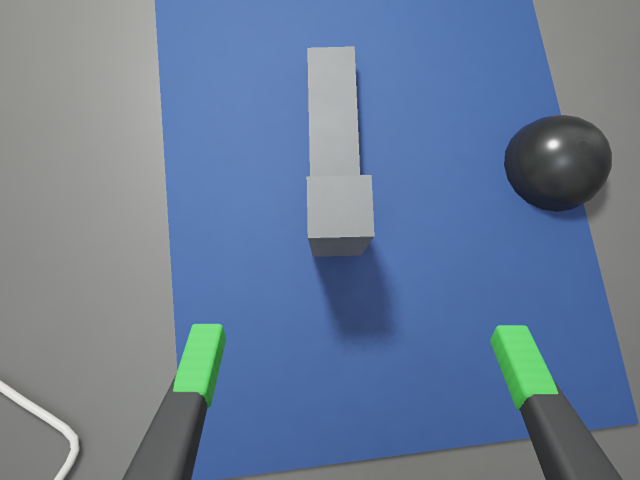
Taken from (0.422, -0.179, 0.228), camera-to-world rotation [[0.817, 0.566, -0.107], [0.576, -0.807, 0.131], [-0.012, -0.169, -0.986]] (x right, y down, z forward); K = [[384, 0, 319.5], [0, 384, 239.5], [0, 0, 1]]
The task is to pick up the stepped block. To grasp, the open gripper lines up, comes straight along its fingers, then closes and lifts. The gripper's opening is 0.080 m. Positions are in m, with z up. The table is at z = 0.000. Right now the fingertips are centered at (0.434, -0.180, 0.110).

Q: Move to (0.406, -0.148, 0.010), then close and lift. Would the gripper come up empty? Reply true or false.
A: false

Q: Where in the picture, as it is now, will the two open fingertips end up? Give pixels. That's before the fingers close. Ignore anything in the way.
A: (264, 245) and (403, 245)

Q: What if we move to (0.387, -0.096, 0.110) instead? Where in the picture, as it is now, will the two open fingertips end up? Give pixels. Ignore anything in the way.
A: (265, 45) and (500, 44)
